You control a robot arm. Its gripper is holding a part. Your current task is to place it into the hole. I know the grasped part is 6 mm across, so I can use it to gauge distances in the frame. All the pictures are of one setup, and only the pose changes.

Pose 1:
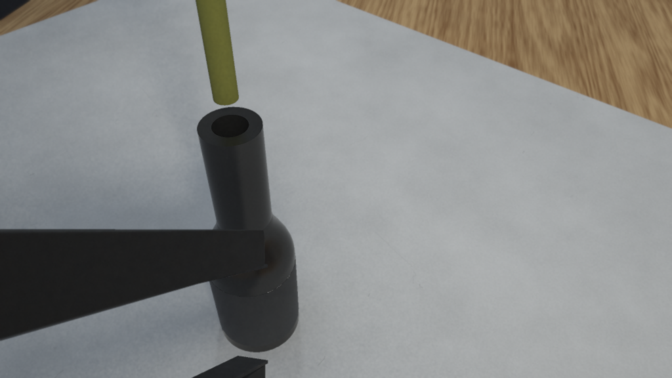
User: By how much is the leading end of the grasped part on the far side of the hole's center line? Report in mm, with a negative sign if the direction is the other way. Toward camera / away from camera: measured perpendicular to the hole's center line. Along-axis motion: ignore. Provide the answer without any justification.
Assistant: +4.7
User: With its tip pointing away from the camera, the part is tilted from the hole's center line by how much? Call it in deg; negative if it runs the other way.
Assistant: 0
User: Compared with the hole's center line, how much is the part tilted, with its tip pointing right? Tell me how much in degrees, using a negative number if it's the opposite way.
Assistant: 0
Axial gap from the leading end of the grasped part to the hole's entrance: 4.7 mm

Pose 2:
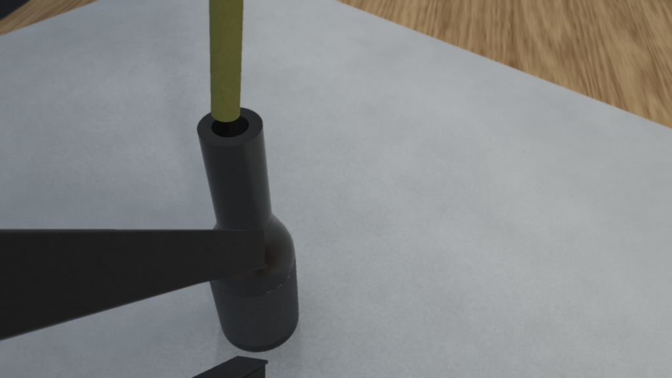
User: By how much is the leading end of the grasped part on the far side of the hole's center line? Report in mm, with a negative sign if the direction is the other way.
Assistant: -8.3
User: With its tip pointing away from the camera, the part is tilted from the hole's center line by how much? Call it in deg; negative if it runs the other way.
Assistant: +3
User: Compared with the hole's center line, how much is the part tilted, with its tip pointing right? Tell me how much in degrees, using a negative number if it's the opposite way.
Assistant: -8
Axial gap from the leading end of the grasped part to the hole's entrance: 9.6 mm

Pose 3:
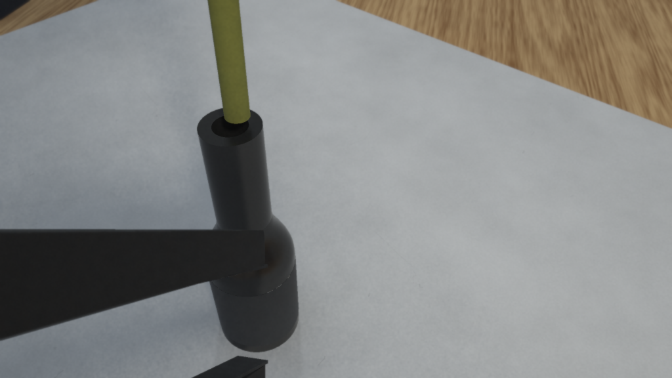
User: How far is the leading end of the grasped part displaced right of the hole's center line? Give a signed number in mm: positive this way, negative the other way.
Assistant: +2.0
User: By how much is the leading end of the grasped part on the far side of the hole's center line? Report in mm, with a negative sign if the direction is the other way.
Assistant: -0.7
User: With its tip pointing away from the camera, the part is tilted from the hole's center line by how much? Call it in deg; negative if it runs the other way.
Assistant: 0
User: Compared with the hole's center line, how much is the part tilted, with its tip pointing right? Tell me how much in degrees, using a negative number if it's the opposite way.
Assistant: -1
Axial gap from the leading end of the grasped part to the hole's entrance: 3.1 mm

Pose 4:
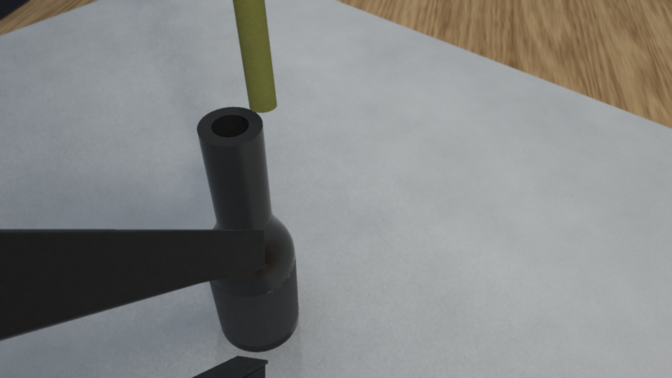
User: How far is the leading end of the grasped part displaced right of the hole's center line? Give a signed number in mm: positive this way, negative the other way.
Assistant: +8.0
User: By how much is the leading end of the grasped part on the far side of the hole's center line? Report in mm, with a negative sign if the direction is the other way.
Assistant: -5.6
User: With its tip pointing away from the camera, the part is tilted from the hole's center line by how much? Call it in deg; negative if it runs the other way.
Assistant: -5
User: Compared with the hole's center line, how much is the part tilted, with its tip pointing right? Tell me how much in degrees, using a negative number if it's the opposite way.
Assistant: +2
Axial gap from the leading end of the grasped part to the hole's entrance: 8.6 mm

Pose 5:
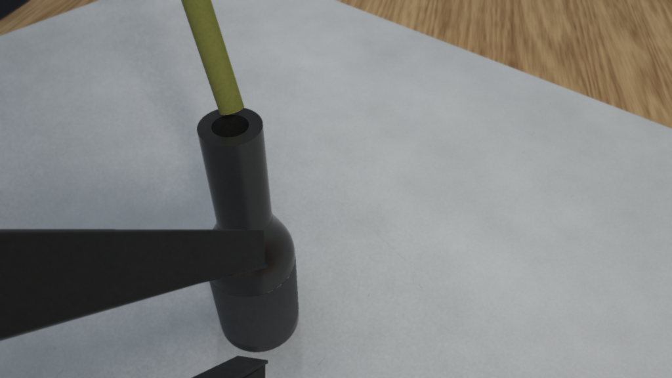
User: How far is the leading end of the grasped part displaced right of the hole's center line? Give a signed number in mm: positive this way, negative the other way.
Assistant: +1.0
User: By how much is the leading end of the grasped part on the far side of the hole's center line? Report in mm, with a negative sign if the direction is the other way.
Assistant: +3.2
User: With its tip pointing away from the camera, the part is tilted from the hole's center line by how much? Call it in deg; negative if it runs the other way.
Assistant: -17
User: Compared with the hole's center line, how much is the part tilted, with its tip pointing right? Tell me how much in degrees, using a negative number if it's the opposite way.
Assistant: +9
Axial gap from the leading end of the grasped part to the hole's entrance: 2.3 mm

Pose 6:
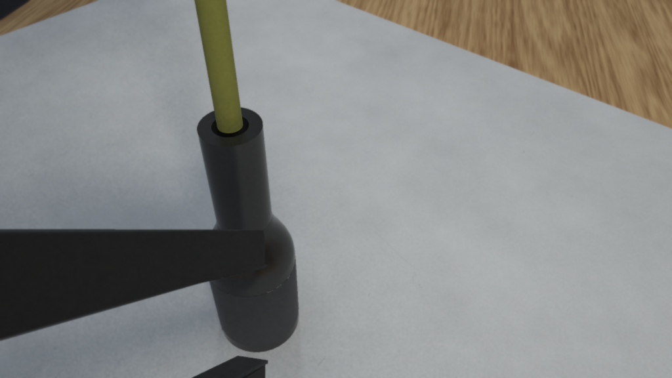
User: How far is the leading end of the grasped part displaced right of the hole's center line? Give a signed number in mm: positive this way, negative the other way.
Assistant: 0.0
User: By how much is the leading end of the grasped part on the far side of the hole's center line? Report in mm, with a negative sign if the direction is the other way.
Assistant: 0.0
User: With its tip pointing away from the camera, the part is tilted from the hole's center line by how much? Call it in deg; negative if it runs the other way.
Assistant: 0
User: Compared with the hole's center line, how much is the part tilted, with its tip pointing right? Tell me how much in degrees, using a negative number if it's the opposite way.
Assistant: 0
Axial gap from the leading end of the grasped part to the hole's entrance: 0.1 mm

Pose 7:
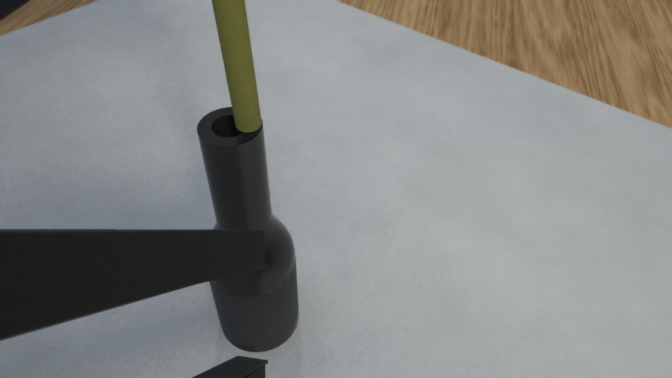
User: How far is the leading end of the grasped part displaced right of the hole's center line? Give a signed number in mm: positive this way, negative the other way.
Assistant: +4.3
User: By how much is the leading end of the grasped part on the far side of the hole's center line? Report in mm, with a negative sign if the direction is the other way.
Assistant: -3.2
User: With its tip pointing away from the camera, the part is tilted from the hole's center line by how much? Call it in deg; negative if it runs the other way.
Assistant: +4
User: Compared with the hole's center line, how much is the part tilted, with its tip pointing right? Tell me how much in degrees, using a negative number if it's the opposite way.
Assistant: +2
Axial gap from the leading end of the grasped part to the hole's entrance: 2.4 mm

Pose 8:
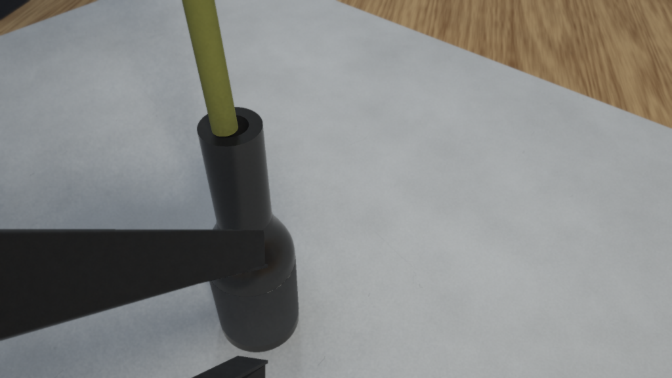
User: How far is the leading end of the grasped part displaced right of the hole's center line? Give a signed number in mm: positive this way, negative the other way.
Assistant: -1.3
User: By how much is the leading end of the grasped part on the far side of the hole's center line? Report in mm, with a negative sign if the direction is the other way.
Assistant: -3.0
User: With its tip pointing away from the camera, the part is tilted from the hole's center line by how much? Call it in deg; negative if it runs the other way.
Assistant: -2
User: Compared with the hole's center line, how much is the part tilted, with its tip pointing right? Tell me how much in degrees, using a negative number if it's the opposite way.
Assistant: +2
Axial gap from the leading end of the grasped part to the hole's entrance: 1.6 mm
